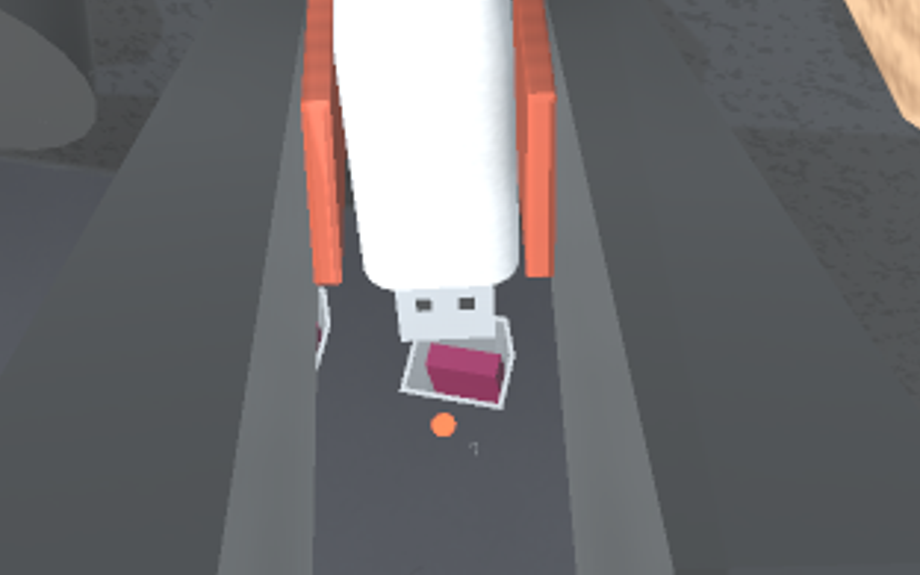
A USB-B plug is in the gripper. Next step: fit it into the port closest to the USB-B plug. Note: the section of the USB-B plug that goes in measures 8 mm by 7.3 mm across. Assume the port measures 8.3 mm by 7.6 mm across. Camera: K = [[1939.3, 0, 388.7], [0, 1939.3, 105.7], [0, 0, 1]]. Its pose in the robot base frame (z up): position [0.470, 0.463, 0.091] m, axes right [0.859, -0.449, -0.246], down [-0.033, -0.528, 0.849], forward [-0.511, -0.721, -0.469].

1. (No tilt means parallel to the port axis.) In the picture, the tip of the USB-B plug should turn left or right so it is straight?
right
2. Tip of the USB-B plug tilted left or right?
Left
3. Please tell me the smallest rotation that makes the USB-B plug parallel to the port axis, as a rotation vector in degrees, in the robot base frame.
[8, -3, 4]
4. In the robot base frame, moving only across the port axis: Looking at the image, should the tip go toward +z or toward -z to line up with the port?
+z
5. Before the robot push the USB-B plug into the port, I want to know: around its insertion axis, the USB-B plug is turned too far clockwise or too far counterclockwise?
Too far counterclockwise
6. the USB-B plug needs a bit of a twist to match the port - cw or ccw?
cw
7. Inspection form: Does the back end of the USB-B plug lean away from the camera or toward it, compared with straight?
The back end leans 5° away from the camera.
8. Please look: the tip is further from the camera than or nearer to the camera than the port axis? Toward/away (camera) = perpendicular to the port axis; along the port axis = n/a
further
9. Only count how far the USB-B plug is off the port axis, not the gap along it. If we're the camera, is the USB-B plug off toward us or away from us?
away from us
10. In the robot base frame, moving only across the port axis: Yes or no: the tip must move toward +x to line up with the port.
yes
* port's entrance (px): x=461, y=356
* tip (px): x=446, y=304
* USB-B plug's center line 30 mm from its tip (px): x=428, y=84
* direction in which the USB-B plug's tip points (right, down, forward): [0.07, 0.62, 0.78]
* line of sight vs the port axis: 25 deg
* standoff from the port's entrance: 5.5 mm
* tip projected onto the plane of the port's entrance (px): x=455, y=331
